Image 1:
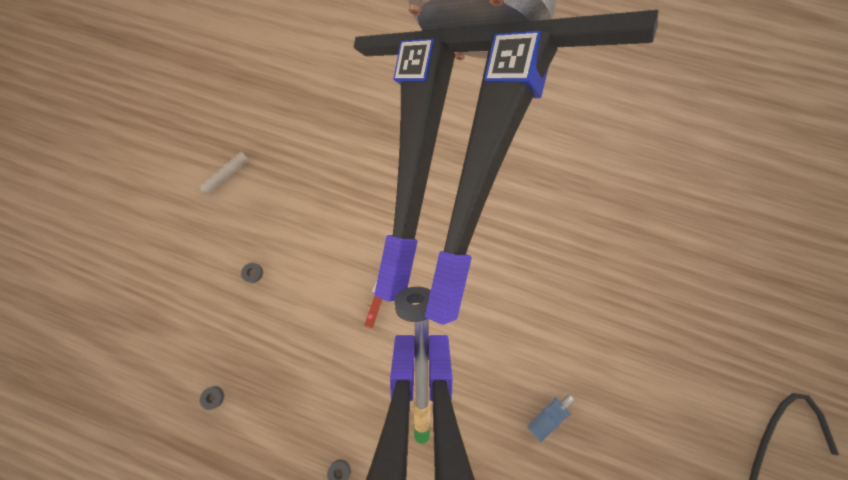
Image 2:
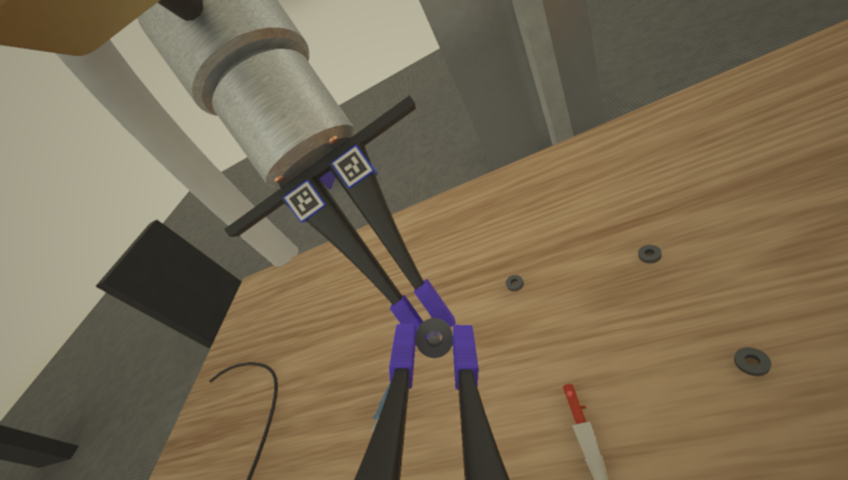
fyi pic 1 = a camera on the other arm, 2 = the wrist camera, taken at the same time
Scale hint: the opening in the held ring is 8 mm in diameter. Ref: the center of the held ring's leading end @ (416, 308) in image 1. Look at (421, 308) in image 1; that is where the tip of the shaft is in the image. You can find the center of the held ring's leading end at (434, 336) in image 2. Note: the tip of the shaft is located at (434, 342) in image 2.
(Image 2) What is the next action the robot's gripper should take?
Swing the held ring's back end 3° away from the viewer, pivoting on its leading end. Move the held ring 4.1 mm away from the viewer. Then guide it straight on.
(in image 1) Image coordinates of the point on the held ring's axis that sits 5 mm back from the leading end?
(415, 299)
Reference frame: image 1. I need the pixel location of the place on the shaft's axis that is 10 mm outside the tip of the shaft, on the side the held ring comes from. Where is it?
(421, 290)
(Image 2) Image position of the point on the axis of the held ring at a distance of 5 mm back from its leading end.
(434, 338)
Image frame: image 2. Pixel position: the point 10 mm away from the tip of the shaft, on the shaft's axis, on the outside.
(433, 349)
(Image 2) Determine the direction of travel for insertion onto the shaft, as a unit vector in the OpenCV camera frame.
[0.05, -0.02, 1.00]
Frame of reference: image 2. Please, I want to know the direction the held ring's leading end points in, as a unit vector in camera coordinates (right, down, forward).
[0.04, 0.03, 1.00]
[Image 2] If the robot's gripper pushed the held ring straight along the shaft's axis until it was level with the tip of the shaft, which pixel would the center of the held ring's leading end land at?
(434, 334)
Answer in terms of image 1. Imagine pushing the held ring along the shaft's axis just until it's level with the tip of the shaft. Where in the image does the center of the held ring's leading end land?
(416, 313)
